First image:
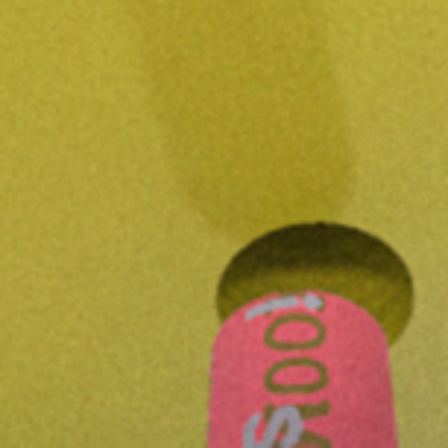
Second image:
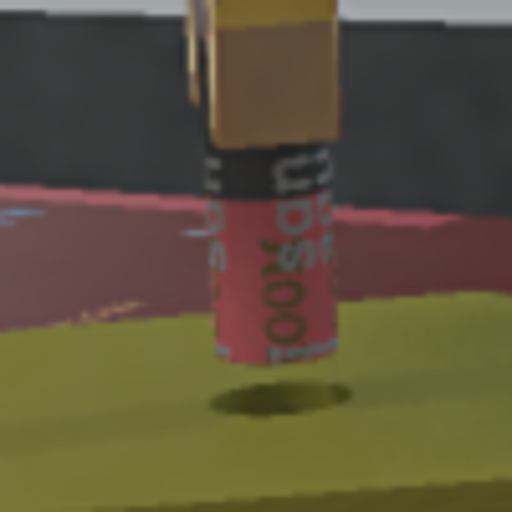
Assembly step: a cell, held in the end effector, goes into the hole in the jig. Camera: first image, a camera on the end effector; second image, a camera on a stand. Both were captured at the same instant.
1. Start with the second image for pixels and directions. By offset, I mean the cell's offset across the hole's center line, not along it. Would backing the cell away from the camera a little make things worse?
No
